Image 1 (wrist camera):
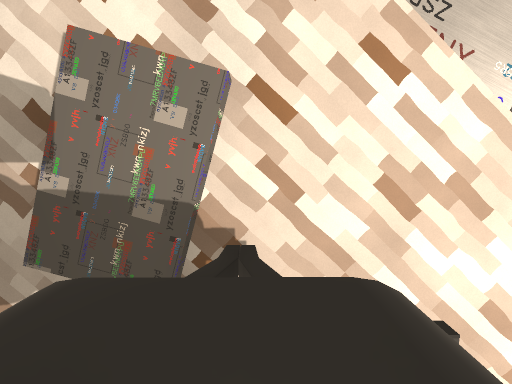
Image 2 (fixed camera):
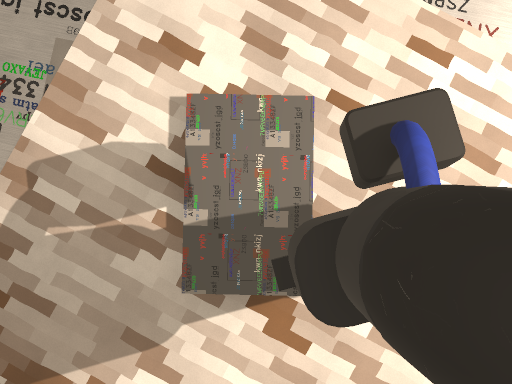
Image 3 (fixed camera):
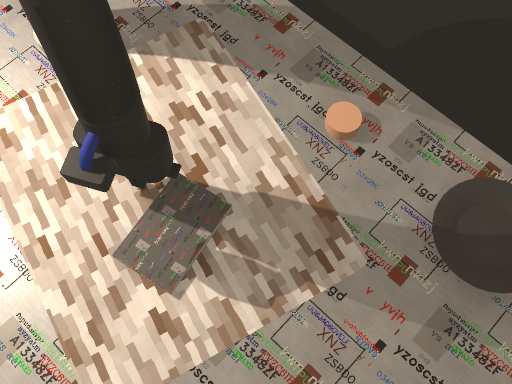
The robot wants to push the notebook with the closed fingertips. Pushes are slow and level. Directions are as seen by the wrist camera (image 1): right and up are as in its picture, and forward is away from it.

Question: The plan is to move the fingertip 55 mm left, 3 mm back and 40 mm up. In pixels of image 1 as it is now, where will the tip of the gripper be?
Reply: (145, 187)

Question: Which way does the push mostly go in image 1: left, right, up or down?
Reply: left

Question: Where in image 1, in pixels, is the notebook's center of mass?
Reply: (127, 172)

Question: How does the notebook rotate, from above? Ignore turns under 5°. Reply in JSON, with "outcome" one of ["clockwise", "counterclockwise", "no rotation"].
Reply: {"outcome": "no rotation"}
